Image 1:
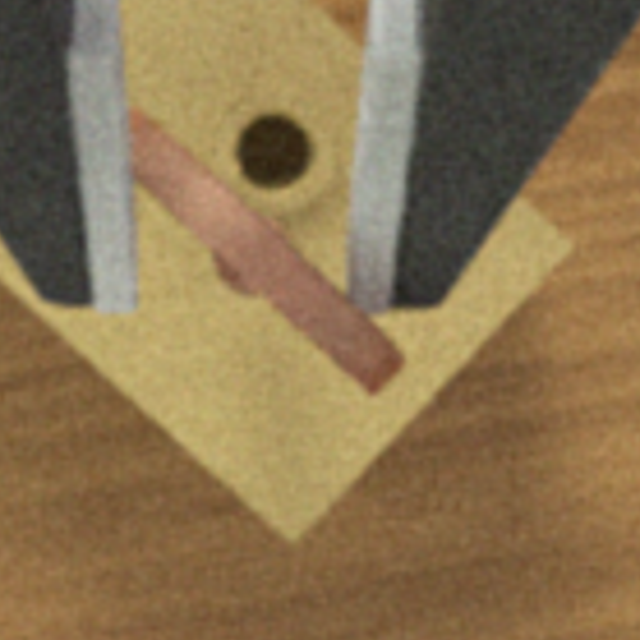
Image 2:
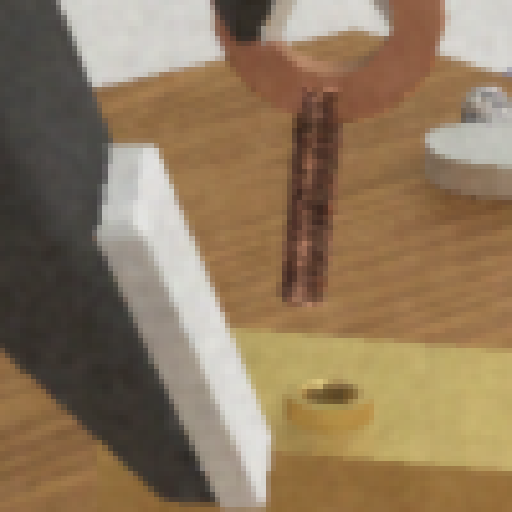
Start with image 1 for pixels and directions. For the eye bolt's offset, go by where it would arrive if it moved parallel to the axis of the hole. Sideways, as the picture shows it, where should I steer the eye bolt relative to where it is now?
Further right
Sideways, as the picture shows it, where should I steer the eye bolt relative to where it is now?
Further right
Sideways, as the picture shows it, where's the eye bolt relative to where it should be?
Too far left
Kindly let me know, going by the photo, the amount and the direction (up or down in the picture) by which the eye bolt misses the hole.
Down, 7 mm
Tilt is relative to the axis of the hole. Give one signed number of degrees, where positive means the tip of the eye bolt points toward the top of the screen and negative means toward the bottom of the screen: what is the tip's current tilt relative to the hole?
-6
